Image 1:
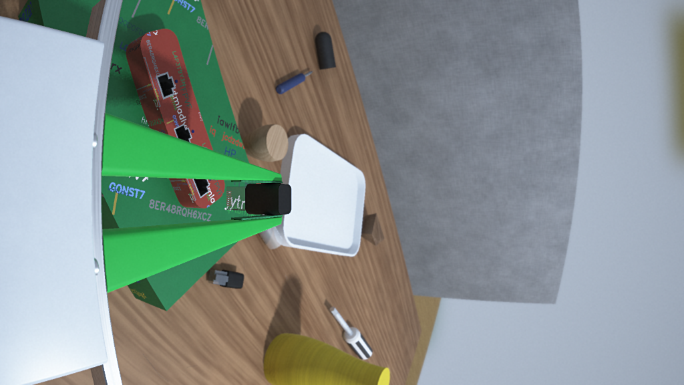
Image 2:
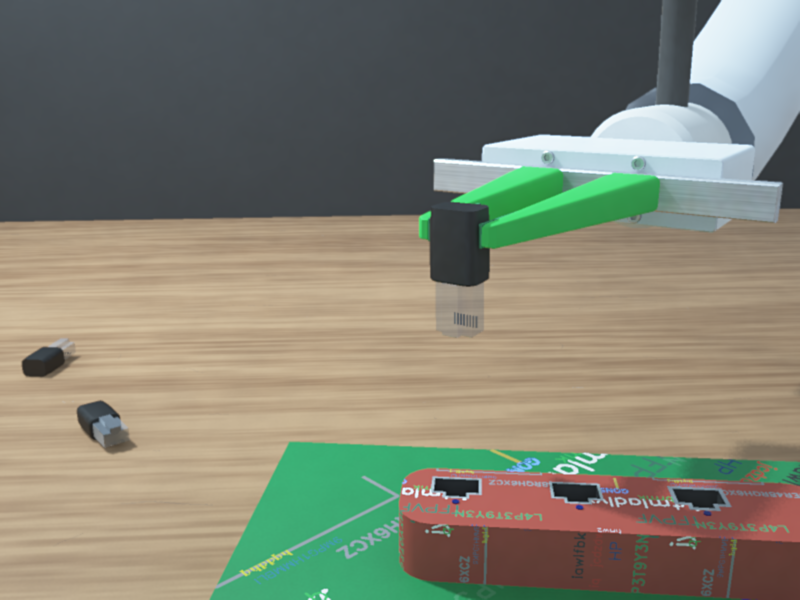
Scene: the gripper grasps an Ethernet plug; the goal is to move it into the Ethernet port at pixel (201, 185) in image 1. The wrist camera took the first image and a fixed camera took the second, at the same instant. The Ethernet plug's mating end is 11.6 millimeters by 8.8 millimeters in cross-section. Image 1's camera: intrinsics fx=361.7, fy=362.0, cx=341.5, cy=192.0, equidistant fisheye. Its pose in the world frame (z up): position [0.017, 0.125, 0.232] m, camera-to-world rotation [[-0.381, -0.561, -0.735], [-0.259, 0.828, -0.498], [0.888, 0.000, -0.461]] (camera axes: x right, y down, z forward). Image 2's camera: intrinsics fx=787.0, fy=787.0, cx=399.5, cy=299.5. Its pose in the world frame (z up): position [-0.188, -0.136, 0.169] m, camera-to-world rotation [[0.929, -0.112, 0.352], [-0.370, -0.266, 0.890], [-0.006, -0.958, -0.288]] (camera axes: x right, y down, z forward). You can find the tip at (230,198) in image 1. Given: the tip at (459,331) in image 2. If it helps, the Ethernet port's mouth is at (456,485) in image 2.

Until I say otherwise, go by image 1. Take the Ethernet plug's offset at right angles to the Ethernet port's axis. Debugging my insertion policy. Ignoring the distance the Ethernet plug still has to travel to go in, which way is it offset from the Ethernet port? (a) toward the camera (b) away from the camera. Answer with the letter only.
a
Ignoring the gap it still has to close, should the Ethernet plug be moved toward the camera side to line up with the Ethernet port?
No
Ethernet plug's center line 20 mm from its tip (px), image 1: (259,198)
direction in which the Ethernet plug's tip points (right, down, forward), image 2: [0.02, 0.95, 0.30]
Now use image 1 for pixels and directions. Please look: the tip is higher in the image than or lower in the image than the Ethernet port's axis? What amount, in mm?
7 mm lower
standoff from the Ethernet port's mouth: 40 mm
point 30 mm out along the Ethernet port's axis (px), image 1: (234,184)
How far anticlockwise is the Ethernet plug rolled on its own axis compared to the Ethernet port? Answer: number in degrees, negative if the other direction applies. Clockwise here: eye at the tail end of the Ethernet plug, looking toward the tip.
-29
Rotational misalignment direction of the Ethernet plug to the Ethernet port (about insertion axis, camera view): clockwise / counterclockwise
clockwise
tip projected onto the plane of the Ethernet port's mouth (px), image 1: (184,197)
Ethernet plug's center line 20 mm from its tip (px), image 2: (459,261)
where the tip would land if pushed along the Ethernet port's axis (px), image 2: (457,458)
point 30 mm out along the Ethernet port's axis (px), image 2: (458,384)
